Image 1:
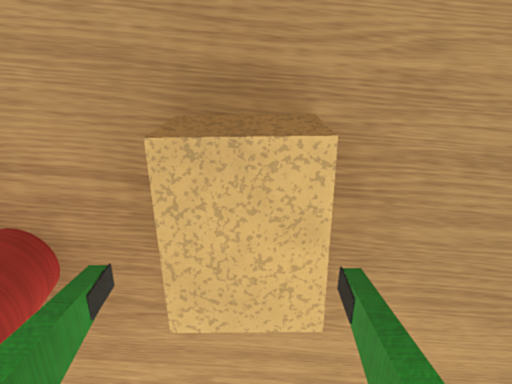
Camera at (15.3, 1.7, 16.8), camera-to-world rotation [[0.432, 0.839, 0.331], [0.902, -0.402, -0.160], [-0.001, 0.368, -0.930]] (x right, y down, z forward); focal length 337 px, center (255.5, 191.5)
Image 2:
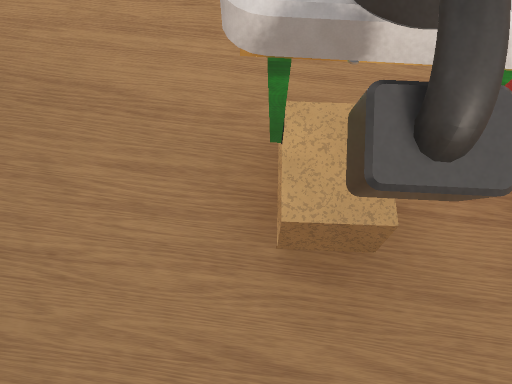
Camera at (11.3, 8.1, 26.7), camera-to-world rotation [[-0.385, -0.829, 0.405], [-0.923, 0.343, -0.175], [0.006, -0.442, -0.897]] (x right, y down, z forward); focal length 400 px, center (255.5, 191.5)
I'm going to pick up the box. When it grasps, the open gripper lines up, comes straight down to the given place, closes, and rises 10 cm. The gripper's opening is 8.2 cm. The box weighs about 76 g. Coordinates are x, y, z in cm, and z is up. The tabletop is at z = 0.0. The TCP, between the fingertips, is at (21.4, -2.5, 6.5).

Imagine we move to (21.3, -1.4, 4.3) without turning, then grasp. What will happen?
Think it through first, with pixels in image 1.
Open fingertips: (152, 232) and (348, 234)
Their height above the table: 4.3 cm
Way in: clear.
The fingers overlap it by 0.8 cm from their tips.
Width at the pads: 6.8 cm
Once gripped, the pads press on it head-on.
Weight: about 76 g
Center of mass: (245, 218), 0.2 cm horizontally from the middle of where it's gripped
The pads can hold that.
Answer: It's held firmly, and lifts cleanly.
